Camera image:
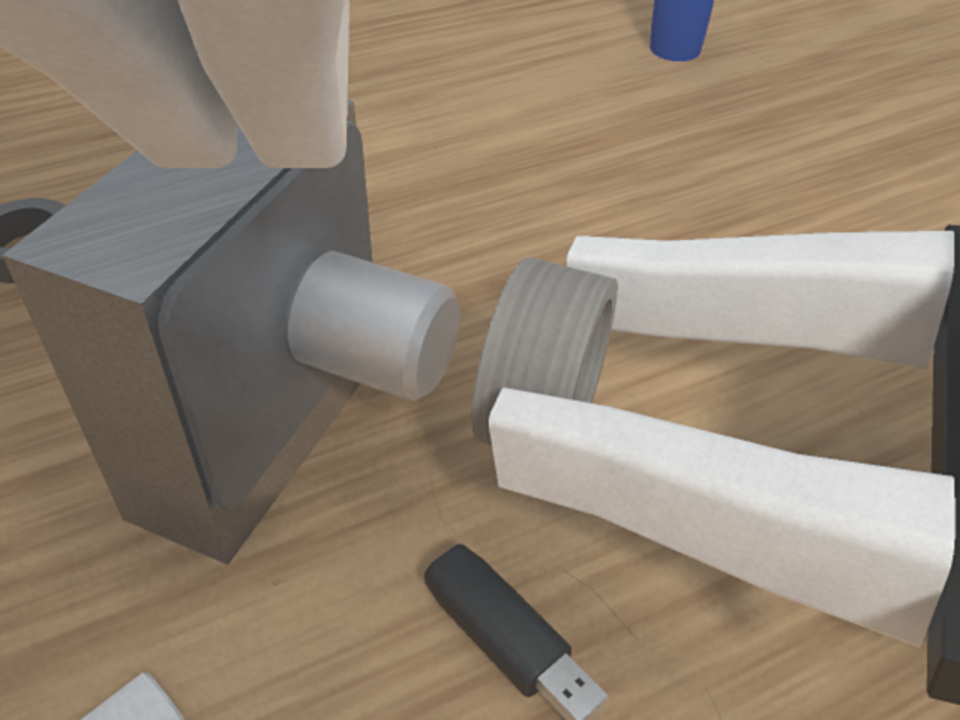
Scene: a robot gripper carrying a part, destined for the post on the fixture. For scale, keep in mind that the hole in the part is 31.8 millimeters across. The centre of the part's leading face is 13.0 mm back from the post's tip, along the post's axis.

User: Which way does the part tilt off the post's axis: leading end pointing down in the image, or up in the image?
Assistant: Down
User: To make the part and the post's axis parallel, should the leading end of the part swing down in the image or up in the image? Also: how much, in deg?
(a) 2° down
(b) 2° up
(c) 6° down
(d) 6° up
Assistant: b
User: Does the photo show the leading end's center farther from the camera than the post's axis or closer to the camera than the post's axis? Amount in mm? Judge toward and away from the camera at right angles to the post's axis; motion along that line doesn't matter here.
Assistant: Farther, 2.9 mm
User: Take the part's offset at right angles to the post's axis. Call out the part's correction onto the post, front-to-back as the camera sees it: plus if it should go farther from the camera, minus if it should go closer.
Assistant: -2.9 mm
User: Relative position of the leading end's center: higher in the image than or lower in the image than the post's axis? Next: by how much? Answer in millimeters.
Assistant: Higher, 3.5 mm
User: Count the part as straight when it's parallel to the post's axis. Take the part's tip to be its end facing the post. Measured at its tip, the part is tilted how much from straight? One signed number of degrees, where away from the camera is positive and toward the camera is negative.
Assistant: -2°
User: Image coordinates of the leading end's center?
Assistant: (504, 350)
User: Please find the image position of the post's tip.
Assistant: (439, 346)
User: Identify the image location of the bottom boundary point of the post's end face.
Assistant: (423, 394)
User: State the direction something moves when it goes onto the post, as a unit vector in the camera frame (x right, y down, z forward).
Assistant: [-0.92, -0.30, 0.27]
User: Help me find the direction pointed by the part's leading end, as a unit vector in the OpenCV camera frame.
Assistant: [-0.94, -0.26, 0.23]
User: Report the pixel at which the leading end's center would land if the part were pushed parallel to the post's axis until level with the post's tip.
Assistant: (448, 332)
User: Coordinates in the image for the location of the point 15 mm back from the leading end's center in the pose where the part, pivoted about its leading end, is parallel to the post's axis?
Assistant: (571, 371)
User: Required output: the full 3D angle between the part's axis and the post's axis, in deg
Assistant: 3°
